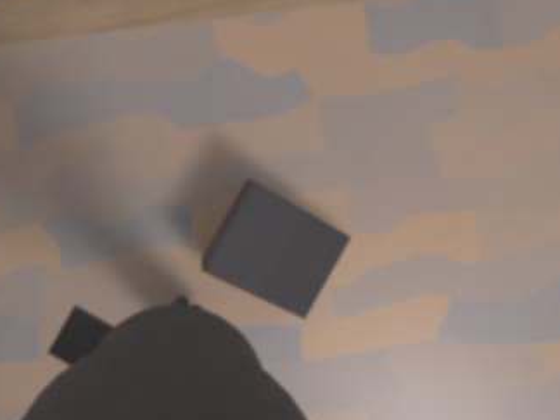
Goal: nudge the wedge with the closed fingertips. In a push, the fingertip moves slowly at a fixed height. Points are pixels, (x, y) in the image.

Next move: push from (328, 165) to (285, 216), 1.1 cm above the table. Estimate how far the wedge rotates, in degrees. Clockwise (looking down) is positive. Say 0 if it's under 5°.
0
